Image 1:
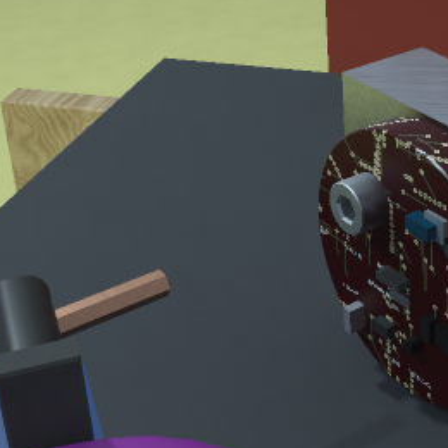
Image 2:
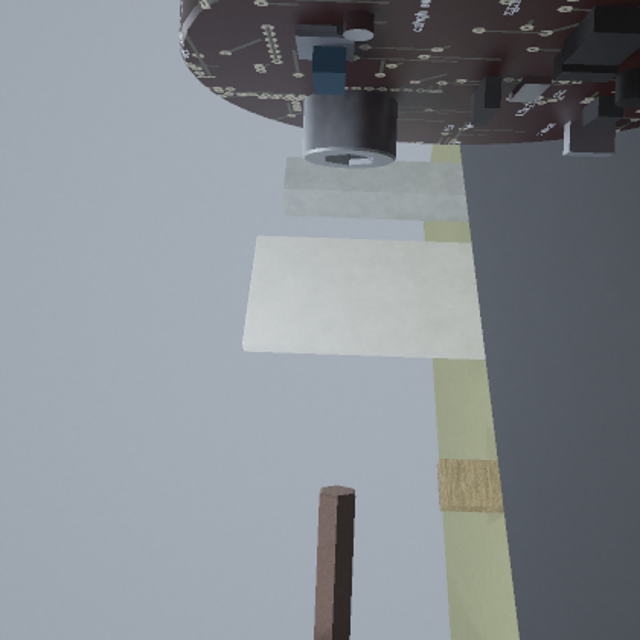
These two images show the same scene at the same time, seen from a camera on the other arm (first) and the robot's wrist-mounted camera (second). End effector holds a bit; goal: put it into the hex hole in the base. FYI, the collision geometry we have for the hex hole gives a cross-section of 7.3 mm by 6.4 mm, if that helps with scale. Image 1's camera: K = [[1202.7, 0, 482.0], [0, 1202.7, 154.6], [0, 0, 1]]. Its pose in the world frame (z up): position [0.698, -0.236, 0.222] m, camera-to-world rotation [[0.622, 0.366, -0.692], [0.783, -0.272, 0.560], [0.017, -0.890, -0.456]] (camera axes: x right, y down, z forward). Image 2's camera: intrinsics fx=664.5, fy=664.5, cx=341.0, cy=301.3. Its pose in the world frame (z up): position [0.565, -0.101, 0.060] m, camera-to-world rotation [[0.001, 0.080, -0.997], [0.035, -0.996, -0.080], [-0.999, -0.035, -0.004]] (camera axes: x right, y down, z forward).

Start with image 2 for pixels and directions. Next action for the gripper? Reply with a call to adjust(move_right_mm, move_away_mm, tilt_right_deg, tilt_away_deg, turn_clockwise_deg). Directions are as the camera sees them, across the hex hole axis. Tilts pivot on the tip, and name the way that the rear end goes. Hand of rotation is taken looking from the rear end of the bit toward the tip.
adjust(0.0, 0.1, 0, 0, 0)
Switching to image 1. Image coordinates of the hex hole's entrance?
(345, 209)
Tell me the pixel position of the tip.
(165, 282)
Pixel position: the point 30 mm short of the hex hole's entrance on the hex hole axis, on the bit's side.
(250, 247)
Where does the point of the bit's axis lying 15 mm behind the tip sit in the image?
(107, 305)
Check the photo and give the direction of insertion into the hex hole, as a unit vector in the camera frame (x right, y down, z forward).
[0.74, -0.30, 0.60]
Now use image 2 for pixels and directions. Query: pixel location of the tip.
(337, 490)
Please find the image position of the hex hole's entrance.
(348, 159)
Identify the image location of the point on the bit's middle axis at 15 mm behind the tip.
(334, 580)
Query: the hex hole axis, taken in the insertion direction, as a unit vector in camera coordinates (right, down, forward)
[0.04, -1.00, -0.01]
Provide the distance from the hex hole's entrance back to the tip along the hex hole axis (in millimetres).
54.5
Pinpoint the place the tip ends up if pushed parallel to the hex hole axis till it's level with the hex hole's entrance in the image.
(349, 159)
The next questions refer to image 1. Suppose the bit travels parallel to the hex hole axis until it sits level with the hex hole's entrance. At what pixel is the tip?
(345, 209)
